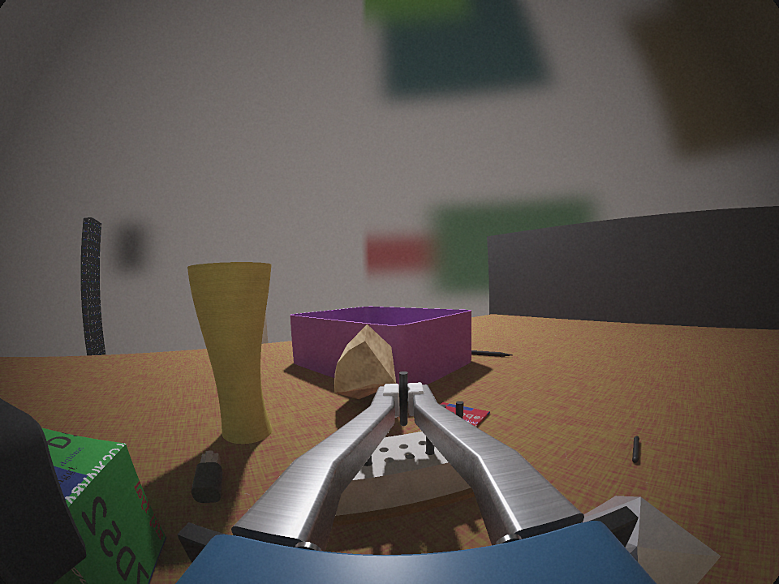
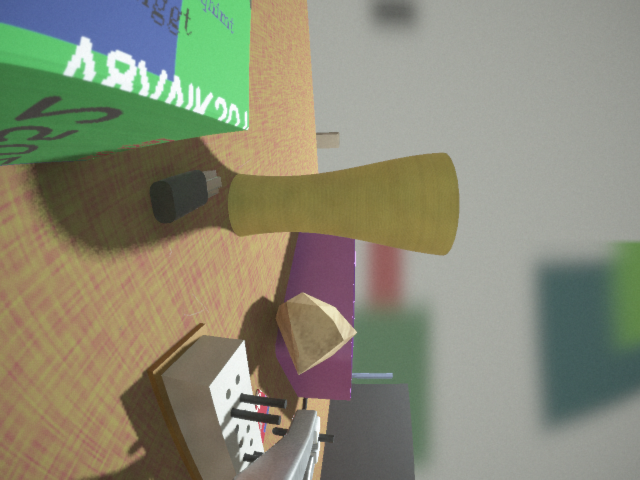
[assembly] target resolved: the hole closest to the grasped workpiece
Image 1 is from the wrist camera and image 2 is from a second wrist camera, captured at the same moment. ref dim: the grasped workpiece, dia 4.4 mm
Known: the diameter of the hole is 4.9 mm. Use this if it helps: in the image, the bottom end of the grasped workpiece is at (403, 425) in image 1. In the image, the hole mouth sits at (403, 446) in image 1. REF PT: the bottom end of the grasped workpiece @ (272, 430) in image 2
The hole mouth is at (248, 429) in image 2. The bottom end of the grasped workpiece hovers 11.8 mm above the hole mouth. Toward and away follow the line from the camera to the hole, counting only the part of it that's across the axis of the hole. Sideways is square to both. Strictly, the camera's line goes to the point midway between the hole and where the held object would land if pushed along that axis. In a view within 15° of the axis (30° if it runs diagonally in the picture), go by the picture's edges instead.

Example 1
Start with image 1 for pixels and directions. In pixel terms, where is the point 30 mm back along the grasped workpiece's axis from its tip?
(403, 374)
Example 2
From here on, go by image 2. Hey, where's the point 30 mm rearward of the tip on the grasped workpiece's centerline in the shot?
(331, 438)
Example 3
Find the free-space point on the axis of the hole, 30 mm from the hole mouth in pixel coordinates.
(306, 437)
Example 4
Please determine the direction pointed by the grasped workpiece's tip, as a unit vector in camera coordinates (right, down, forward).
[-0.98, -0.01, 0.18]
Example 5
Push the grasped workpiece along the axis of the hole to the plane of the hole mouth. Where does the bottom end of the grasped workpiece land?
(250, 426)
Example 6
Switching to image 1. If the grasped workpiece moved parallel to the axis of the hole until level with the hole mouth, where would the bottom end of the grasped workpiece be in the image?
(404, 443)
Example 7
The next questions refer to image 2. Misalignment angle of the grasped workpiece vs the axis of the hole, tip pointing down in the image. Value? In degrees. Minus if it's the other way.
-2
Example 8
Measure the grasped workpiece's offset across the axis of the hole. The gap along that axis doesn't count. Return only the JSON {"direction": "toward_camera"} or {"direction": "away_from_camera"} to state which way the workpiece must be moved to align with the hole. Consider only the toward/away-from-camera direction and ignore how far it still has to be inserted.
{"direction": "toward_camera"}
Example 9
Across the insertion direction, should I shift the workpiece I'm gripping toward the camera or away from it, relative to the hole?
I should shift it toward the camera.
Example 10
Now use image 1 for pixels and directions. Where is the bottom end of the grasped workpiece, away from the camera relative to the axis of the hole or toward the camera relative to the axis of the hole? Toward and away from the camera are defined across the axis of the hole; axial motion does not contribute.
Away
